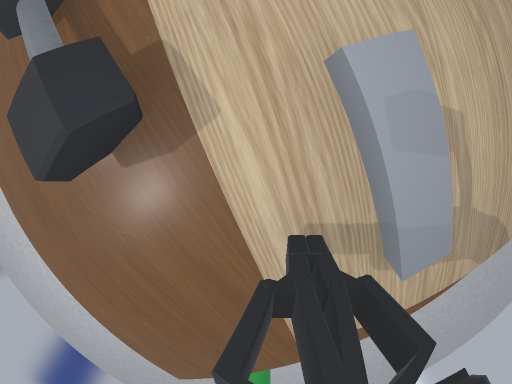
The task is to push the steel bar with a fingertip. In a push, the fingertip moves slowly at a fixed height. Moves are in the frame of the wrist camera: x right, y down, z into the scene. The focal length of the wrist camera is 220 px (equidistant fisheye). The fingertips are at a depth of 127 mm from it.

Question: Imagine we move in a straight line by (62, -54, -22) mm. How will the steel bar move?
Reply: It slides along with almost no turn.
